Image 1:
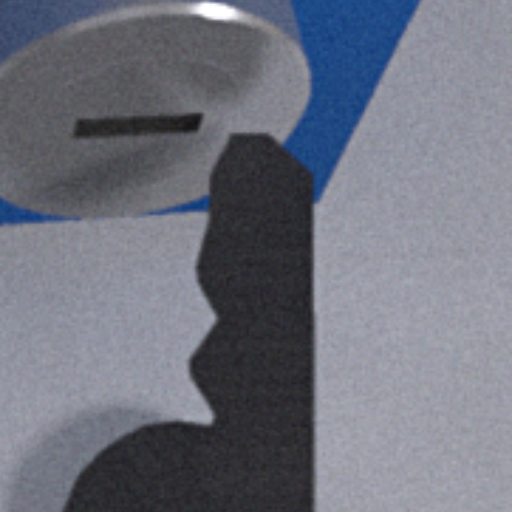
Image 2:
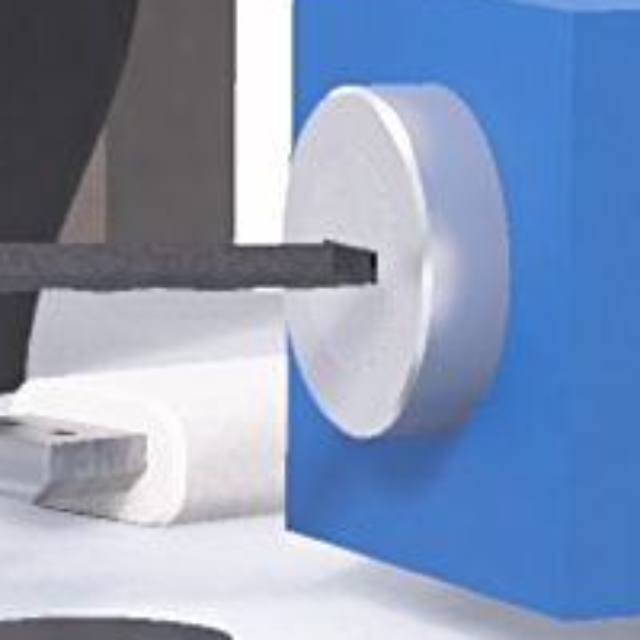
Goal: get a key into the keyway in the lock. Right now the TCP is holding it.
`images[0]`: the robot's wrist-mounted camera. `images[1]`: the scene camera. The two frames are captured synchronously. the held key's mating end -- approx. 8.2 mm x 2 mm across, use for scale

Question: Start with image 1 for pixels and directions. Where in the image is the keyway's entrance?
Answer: (138, 125)
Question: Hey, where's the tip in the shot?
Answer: (250, 142)
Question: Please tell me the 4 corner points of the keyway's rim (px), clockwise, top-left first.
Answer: (76, 118), (204, 112), (197, 131), (71, 138)
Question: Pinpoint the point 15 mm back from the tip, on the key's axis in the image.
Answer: (248, 350)
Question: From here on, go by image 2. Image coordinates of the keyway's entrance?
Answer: (350, 261)
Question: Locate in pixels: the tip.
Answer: (367, 267)
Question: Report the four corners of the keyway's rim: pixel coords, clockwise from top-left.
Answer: (323, 238), (378, 252), (377, 285), (323, 271)
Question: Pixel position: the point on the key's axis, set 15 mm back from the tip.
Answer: (131, 268)
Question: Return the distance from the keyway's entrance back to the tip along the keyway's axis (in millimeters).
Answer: 2.0
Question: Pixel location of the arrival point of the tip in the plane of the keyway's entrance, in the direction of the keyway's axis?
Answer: (396, 266)
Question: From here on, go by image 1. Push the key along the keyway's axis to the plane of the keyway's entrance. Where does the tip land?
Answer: (243, 115)
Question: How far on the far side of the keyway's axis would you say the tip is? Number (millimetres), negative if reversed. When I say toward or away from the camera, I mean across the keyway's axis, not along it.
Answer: 2.0
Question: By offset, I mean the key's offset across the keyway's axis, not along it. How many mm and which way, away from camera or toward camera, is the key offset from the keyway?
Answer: 2.0 mm away from the camera.
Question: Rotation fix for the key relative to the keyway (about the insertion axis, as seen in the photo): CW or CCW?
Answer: CW
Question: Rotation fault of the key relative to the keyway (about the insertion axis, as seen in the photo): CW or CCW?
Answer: CCW
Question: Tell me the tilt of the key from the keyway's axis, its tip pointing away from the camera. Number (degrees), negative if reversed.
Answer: 5.5
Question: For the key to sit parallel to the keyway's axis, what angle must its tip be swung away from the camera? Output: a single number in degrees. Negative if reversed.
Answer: -5.5
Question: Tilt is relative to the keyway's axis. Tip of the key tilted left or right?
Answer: Right
